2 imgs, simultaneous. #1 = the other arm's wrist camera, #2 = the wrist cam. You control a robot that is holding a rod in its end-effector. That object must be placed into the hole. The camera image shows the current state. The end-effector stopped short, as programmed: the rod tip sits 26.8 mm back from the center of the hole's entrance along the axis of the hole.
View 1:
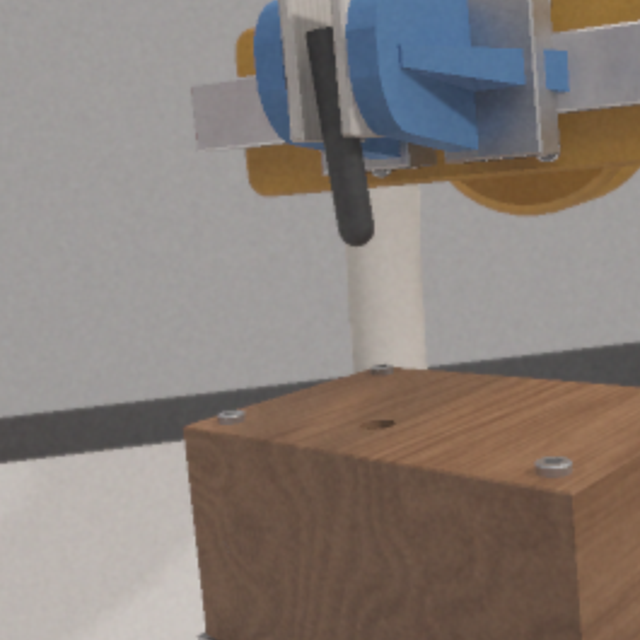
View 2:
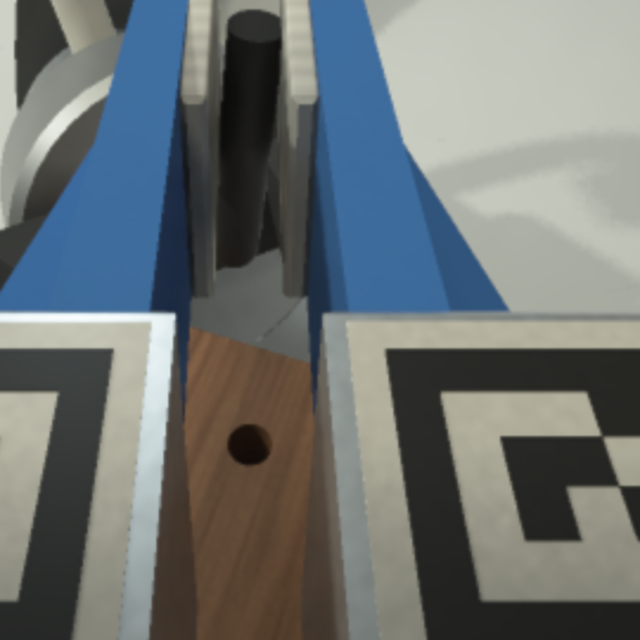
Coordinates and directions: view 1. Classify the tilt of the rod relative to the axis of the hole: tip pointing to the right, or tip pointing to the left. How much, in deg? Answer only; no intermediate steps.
4° right

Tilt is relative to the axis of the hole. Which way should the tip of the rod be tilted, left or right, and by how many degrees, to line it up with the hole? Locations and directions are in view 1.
Left, 4 degrees

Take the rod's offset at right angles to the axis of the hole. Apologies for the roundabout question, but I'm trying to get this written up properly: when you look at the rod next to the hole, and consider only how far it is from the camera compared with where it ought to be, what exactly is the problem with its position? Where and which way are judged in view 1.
It's too close to the camera

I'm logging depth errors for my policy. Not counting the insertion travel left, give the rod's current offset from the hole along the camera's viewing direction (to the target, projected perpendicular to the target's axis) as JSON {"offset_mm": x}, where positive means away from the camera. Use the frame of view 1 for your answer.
{"offset_mm": -5}

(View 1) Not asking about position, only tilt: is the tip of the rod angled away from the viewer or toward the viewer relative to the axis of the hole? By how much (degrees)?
1° toward

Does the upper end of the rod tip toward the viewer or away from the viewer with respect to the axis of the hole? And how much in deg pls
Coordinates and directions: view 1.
1° away
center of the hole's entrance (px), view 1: (377, 424)
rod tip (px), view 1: (359, 246)
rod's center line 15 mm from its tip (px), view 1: (341, 139)
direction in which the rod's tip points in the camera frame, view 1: [0.16, 0.98, 0.08]
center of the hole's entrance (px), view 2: (249, 444)
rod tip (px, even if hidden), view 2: (233, 259)
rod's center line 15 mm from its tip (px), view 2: (243, 153)
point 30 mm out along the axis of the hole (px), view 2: (249, 277)
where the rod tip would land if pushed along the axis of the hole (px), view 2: (235, 406)
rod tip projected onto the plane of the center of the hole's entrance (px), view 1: (376, 434)
